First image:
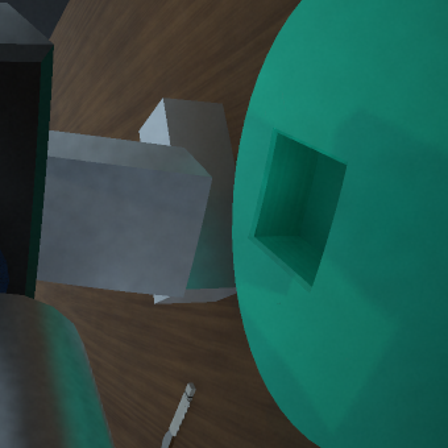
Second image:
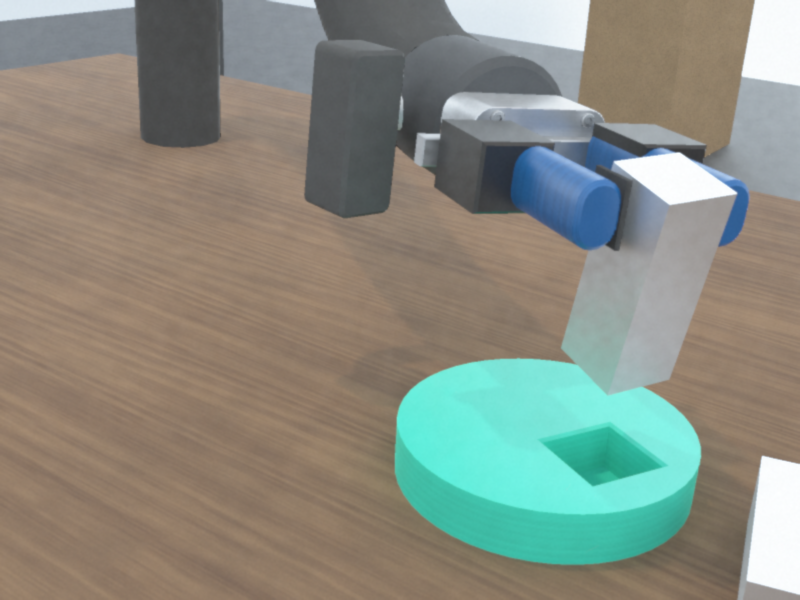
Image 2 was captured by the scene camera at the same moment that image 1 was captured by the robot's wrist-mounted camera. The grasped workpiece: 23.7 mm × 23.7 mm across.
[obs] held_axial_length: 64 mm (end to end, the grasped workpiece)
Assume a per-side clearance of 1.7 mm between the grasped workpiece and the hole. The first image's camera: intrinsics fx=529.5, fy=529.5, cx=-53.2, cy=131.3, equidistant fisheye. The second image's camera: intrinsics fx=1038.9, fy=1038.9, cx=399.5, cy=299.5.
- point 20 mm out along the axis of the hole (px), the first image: (220, 204)
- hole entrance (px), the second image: (601, 452)
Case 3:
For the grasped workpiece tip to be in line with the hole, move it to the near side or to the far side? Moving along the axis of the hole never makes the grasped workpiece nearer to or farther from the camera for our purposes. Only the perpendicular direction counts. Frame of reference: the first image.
far side
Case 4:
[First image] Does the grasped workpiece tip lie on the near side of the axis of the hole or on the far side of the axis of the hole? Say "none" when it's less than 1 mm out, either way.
near side
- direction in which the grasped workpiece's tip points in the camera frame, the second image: [-0.14, 0.82, 0.56]
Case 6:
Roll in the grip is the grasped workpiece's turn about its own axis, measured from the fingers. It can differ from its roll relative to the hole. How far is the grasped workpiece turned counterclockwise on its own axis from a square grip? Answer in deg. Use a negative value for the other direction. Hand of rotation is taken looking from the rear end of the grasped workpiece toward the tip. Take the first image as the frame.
+8
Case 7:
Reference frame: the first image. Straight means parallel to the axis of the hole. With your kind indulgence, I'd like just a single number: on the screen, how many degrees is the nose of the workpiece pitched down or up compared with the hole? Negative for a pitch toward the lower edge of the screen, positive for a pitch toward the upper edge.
-5°
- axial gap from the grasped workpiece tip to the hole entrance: 29 mm
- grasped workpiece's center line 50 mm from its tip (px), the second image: (660, 222)
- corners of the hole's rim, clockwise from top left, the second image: (541, 440), (609, 423), (664, 464), (593, 484)
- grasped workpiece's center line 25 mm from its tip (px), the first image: (64, 202)
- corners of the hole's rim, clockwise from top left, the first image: (274, 132), (343, 165), (308, 287), (250, 236)
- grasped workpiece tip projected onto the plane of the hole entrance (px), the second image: (602, 446)
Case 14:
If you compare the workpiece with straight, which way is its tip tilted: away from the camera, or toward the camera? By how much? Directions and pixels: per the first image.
Toward the camera, 11 degrees
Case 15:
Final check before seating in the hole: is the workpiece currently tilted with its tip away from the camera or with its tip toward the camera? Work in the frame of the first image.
It is tilted with its tip 11° toward the camera.
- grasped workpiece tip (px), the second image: (614, 363)
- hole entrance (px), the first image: (292, 205)
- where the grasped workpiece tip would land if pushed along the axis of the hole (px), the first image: (296, 218)
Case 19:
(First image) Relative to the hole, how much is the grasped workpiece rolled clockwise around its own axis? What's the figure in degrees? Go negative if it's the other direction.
-2
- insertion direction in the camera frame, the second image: [-0.05, 0.92, 0.40]
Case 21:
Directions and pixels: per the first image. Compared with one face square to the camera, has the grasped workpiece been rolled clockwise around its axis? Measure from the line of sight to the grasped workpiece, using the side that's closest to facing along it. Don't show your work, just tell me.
yes
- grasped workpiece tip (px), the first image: (185, 217)
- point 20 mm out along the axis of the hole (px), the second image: (610, 395)
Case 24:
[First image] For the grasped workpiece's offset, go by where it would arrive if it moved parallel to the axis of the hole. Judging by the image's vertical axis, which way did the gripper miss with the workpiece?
Down
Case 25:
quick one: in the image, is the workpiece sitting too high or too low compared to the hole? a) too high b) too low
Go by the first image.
b
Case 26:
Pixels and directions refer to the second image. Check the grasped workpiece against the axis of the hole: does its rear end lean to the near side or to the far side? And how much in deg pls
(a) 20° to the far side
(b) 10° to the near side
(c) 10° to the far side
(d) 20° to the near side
b
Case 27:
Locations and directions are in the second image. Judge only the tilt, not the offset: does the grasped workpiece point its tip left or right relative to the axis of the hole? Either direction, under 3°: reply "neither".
left
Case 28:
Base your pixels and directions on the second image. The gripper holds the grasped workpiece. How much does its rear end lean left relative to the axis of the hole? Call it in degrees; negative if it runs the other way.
-8
